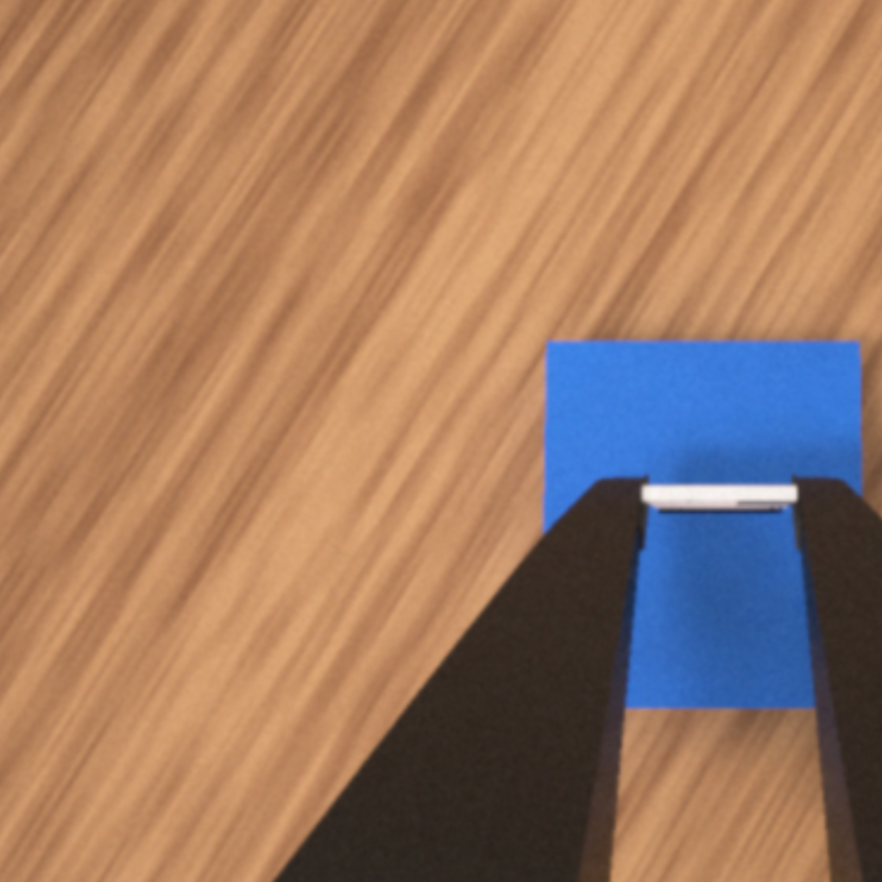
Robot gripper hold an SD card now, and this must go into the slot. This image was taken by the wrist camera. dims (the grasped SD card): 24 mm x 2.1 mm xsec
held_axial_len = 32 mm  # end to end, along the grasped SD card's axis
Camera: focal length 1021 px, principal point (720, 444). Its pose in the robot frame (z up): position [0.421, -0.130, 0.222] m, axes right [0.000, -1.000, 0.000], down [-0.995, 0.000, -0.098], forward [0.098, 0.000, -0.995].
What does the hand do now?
It's lined up and straight, so guide it straight in.

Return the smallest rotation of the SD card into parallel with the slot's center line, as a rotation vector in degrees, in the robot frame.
[0, 0, 0]

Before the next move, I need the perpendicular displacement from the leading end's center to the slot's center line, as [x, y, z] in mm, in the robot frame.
[0.0, 0.1, 0.0]

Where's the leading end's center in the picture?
(720, 502)

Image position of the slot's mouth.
(720, 505)

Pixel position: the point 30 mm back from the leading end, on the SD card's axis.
(720, 493)

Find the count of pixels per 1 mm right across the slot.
5.0

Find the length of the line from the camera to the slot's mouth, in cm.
20.6 cm

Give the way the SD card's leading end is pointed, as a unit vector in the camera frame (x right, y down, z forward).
[0.00, 0.10, 0.99]

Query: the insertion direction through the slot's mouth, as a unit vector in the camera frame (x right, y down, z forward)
[0.00, 0.10, 1.00]

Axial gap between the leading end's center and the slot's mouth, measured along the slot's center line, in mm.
Can't tell exactly from nearly end-on: about 0 to 17 mm. A side view would settle it.

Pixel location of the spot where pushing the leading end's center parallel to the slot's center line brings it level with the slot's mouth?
(720, 505)
